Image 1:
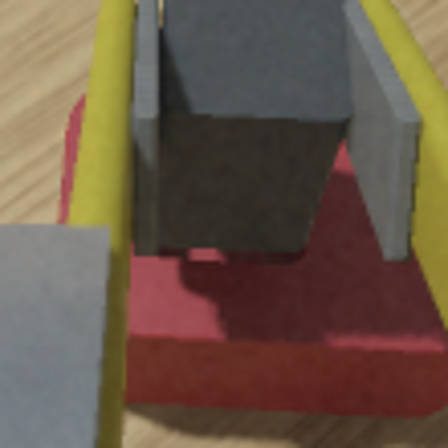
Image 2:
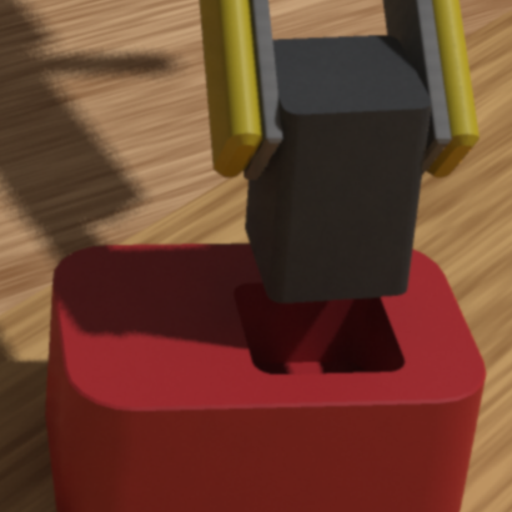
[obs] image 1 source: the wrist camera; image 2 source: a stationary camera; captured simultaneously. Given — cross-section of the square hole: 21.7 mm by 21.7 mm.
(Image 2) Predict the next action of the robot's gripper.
Move the held piece 3.8 mm closer to the camera. Then push it straight in.
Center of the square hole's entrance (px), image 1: (225, 188)
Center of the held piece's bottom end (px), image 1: (225, 179)
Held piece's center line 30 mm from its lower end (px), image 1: (256, 41)
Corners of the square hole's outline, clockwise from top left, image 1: (148, 116), (303, 124), (308, 266), (142, 257)
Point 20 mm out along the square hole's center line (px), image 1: (238, 110)
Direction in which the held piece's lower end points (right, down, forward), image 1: [-0.05, 0.59, 0.81]
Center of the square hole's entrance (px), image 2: (317, 326)
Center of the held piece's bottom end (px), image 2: (324, 257)
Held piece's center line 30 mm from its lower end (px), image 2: (342, 74)
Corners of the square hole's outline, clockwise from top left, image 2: (230, 283), (374, 280), (409, 371), (255, 375)
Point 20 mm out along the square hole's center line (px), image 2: (333, 207)
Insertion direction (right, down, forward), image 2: [-0.07, 0.88, 0.47]
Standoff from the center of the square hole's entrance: 9.3 mm
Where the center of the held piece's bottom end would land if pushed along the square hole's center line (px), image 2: (317, 310)
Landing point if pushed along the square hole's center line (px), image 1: (219, 213)

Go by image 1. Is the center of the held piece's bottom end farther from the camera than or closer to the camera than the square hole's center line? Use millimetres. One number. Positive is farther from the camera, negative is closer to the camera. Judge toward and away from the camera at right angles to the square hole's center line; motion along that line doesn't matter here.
-3.8

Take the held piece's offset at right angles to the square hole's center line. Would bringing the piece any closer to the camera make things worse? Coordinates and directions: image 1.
Yes
